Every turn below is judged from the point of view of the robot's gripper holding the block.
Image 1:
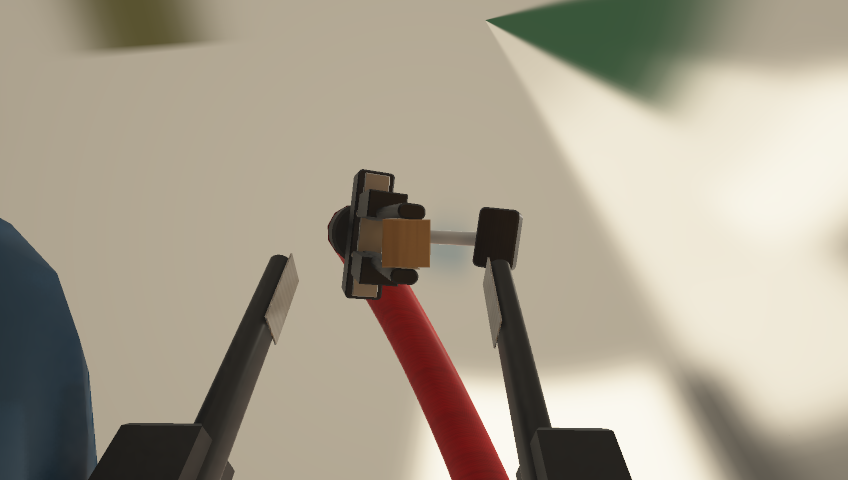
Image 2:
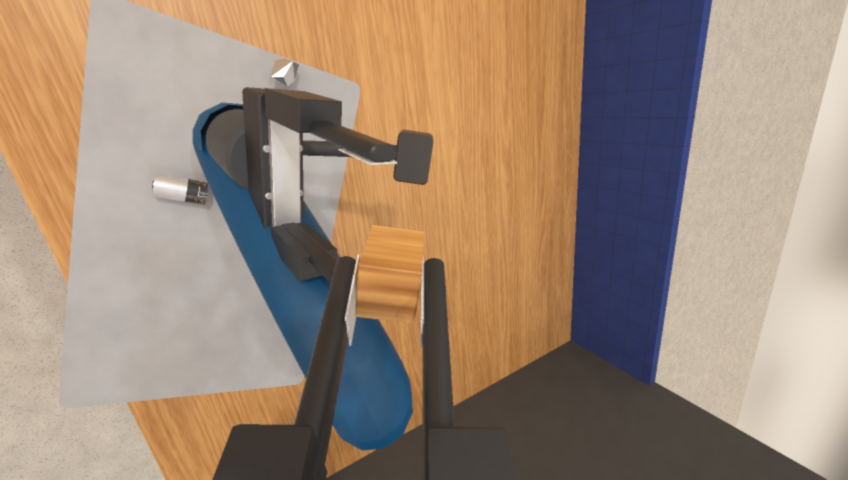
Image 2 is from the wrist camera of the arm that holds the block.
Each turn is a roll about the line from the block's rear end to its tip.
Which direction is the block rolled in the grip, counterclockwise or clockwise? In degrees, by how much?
5.9° clockwise
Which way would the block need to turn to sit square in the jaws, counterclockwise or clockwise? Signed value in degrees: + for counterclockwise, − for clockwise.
5.9
